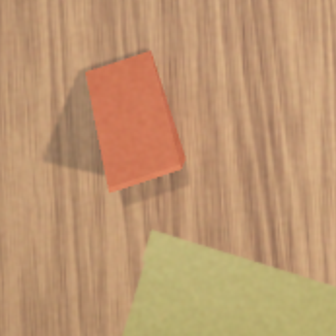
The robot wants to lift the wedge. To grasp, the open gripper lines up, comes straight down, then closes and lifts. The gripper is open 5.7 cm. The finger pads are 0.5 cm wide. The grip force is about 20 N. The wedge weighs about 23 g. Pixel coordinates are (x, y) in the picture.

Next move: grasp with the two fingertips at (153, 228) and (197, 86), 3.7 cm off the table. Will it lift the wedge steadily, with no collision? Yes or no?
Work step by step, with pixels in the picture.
Way in: clear.
Between the pads: nothing. They close 0.8 cm short of it.
Answer: No
